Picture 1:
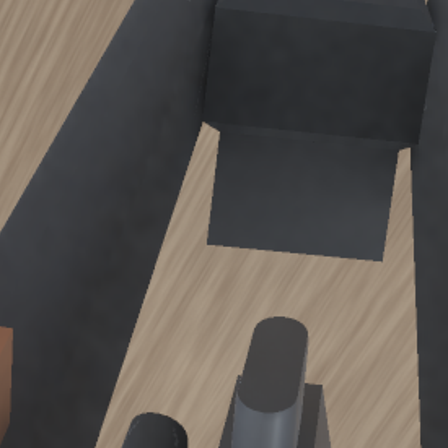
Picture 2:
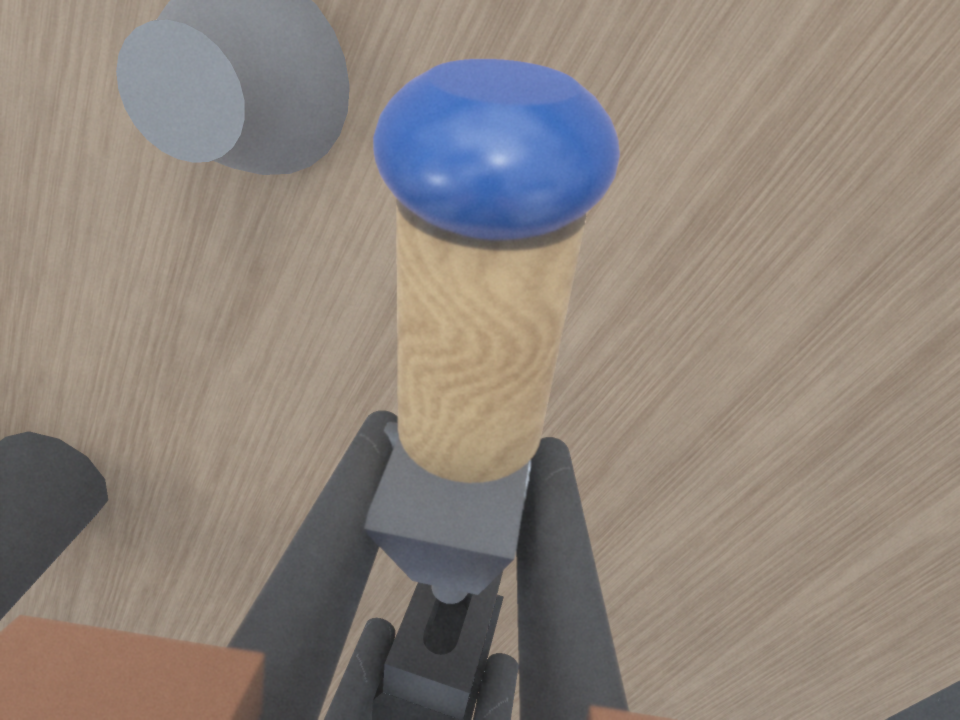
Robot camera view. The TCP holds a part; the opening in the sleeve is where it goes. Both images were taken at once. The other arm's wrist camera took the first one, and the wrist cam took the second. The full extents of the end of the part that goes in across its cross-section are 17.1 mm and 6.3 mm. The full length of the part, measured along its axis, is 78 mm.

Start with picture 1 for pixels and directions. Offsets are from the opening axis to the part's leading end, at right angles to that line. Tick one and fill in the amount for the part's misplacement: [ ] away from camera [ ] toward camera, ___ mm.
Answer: Toward camera, 1.9 mm

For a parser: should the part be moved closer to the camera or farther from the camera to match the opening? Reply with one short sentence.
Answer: It should be moved farther from the camera.

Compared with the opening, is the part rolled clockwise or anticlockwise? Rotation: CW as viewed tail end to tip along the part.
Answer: anticlockwise

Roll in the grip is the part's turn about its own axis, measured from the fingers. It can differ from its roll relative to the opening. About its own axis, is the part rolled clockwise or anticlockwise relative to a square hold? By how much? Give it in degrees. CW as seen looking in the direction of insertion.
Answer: 5° clockwise

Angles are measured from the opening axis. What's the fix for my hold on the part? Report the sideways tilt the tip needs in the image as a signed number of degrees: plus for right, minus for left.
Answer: 2°

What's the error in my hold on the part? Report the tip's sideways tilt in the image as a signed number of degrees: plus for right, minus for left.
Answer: -2°

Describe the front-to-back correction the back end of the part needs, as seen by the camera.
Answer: Leaning away from the camera

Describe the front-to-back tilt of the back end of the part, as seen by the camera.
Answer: Leaning toward the camera
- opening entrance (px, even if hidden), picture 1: (298, 181)
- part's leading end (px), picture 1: (274, 360)
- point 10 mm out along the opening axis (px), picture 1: (286, 269)
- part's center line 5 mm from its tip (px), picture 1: (270, 405)
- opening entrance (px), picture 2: (449, 611)
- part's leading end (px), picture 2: (456, 560)
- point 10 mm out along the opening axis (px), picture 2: (454, 582)
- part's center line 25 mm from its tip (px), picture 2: (466, 463)
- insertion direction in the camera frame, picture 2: [-0.12, 0.80, 0.59]
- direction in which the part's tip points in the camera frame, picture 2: [-0.08, 0.78, 0.62]
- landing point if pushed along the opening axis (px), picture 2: (446, 620)
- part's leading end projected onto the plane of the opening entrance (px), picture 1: (297, 190)
